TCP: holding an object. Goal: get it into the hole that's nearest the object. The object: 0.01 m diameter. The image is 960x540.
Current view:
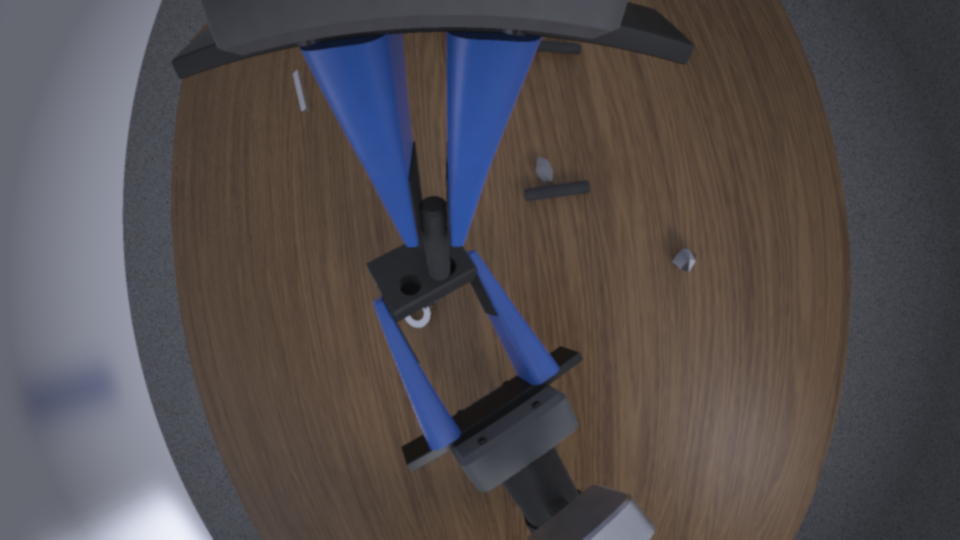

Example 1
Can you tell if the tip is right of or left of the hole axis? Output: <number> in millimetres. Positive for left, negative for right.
+2.5

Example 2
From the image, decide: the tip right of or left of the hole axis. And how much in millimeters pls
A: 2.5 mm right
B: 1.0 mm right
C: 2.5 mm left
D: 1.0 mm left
C
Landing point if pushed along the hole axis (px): [439, 273]

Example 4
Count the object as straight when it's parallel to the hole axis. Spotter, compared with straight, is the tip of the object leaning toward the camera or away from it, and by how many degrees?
Toward the camera, 7°

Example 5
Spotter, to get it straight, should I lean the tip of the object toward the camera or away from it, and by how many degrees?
Away from the camera, 7°

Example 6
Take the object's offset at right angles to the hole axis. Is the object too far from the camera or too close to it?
Too close to the camera, by 4.0 mm.

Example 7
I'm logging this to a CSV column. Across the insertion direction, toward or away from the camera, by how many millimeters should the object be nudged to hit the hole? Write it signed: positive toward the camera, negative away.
-4.0
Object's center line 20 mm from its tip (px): [437, 249]
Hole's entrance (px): [445, 265]
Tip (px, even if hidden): [439, 272]
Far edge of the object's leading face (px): [440, 265]

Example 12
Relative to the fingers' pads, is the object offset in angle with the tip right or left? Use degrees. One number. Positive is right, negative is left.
0
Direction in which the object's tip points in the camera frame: [-0.05, 0.47, 0.88]
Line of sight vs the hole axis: 22°
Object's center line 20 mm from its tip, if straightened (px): [440, 255]
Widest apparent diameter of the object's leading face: 15 px
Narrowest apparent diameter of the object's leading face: 13 px
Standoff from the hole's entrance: 1.4 mm
